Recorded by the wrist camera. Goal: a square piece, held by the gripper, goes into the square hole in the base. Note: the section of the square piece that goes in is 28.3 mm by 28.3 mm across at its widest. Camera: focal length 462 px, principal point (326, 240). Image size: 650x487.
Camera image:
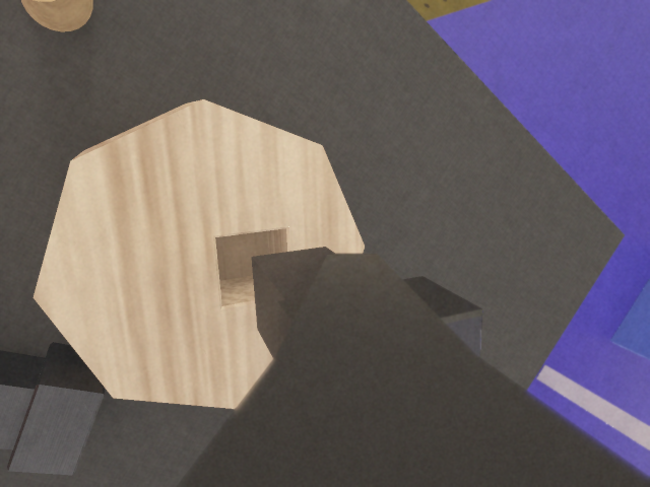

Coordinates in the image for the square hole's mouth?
(255, 267)
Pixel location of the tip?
(290, 286)
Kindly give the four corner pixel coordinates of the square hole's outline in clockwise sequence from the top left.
(215, 238), (287, 228), (290, 294), (222, 307)
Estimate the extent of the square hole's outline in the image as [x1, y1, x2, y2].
[215, 228, 290, 307]
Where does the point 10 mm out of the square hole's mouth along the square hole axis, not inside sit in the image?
(261, 275)
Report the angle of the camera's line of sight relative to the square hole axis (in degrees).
22 degrees
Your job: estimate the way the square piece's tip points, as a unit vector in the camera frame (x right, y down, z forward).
[-0.36, -0.23, 0.91]
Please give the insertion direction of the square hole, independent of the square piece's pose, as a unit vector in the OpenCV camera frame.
[-0.39, -0.24, 0.89]
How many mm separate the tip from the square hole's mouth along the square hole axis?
22.8 mm
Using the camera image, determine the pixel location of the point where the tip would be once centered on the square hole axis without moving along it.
(270, 285)
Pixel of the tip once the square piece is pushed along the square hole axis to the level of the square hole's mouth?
(273, 268)
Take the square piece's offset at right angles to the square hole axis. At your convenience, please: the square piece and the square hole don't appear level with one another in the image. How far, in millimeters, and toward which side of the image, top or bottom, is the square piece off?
Toward the bottom, 1.5 mm
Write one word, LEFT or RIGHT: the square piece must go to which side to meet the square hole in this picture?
LEFT
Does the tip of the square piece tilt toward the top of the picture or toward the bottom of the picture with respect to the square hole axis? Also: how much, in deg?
Down, 1 degree
